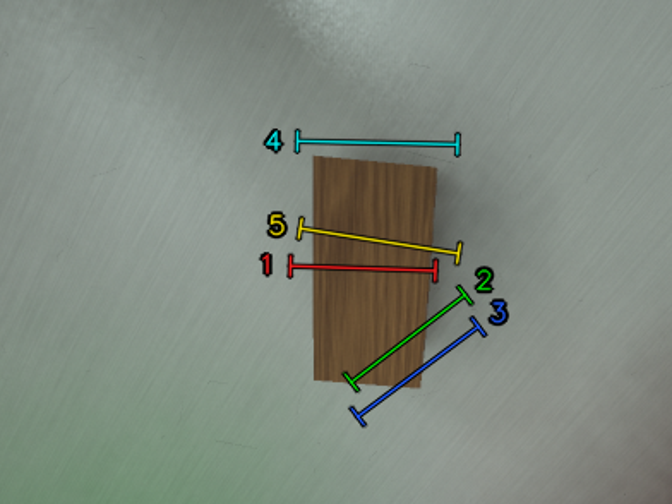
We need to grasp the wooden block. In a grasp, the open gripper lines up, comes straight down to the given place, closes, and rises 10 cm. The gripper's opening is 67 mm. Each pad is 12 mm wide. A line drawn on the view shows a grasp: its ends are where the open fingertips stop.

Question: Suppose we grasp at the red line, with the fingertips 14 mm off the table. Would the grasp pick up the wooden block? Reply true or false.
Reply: true
